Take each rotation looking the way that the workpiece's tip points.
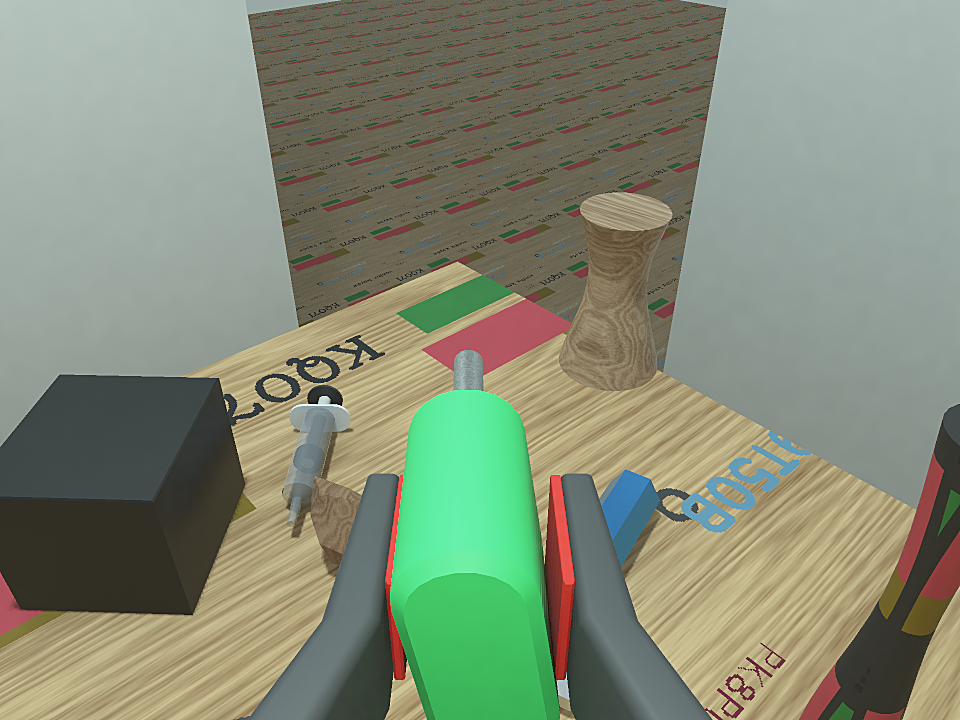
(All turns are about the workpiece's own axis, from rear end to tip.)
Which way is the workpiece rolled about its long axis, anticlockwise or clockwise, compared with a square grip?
anticlockwise
